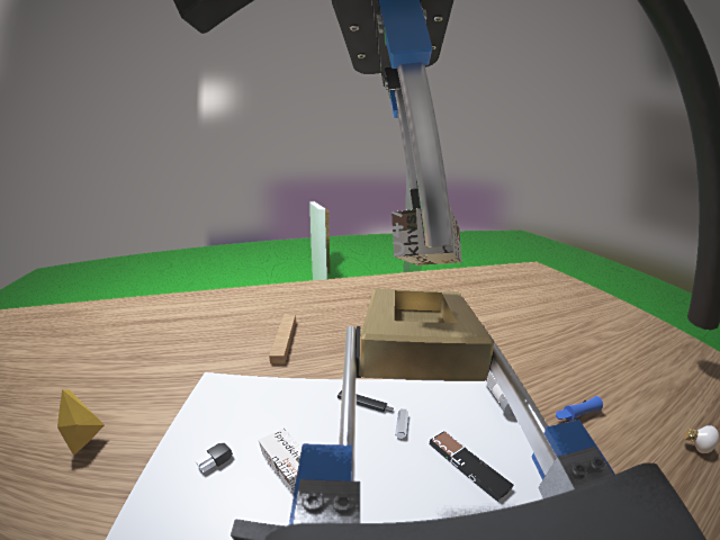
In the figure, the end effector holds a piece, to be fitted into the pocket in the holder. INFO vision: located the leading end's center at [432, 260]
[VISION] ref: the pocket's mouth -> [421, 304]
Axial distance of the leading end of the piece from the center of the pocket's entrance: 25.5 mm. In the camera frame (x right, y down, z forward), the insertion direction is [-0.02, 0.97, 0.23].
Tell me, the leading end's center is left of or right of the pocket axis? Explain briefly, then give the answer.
Leading end at [432, 260], pocket at [421, 304]
Gap along the axis ≈ 25.5 mm
Pushed straight in, it lands at [429, 306]
Its miss has a component of 7.9 px right
Scale that way ≈ 1.82 px/mm
Offset = 7.9 / 1.82 = 4.3 mm
So: right

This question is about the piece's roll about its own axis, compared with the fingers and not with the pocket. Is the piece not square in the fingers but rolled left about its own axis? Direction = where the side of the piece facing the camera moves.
yes

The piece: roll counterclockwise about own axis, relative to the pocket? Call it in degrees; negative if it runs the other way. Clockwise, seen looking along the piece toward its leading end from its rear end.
-16

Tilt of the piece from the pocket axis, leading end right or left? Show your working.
Leading end at [432, 260]
10 mm back along its center line: [431, 241]
If it were straight, that would be at [433, 241]
The difference has a component of 2.2 px left
At about 1.9 px/mm, that's 2.2 / 1.9 = 1.2 mm
Its rear end leans asin(1.2 / 10) = 7° that way, so its leading end points right
So: right

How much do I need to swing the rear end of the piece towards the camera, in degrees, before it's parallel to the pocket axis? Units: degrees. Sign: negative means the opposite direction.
15

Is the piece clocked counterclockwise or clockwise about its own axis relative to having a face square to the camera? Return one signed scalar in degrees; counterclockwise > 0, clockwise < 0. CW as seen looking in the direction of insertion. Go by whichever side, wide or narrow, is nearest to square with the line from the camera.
-9

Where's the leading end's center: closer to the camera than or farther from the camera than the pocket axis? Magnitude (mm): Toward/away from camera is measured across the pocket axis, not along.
closer, 3.0 mm

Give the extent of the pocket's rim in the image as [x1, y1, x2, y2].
[394, 290, 457, 323]

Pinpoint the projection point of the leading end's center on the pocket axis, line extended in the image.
[424, 258]
